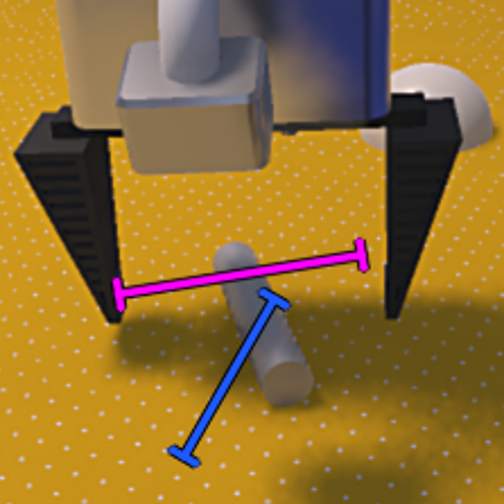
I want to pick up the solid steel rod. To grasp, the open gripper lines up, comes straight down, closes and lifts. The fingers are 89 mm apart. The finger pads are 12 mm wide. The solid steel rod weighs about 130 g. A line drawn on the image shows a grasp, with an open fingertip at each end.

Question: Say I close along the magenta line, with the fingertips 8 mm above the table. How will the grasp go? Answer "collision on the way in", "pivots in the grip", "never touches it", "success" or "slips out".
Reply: success
